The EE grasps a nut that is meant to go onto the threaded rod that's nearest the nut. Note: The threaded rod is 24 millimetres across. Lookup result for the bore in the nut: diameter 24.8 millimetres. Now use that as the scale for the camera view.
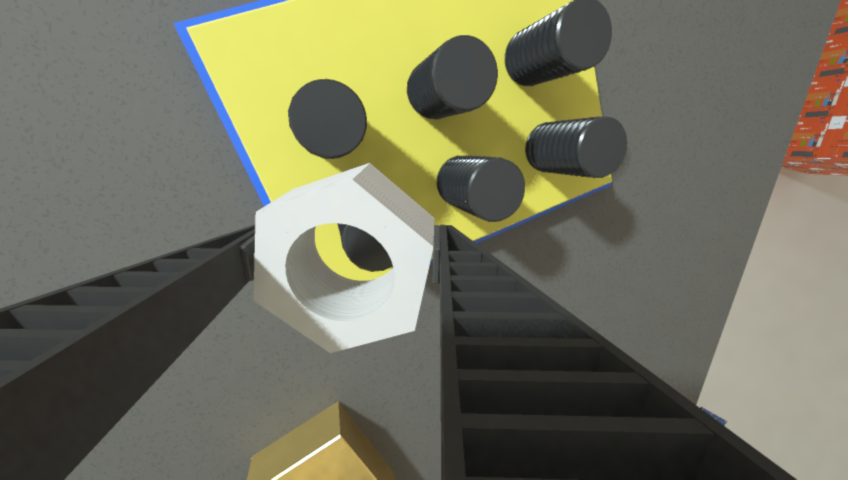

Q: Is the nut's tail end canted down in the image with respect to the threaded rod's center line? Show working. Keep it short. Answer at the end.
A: Leading end at (358, 241)
20 mm back along its center line: (340, 274)
If it were straight, that would be at (367, 262)
The difference has a component of 10.2 px down in the image
At about 4.19 px/mm, that's 10.2 / 4.19 = 2.4 mm
Its tail end leans asin(2.4 / 20) = 7° that way, so its leading end points up in the image
Answer: Yes
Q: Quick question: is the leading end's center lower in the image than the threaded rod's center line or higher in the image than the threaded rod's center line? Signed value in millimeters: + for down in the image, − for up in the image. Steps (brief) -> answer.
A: Leading end at (358, 241), threaded rod at (377, 239)
Gap along the axis ≈ 19.4 mm
Pushed straight on, it lands at (353, 226)
Its miss has a component of 14.6 px up in the image
Scale that way ≈ 2.9 px/mm
Offset = 14.6 / 2.9 = 5.0 mm
Answer: -5.0
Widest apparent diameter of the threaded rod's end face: 64 px
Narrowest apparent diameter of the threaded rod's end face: 61 px
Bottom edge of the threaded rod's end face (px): (378, 270)
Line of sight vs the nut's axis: 25°
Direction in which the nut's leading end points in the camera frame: [0.03, -0.36, 0.93]
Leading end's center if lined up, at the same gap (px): (386, 256)
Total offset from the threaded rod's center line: 9.3 mm
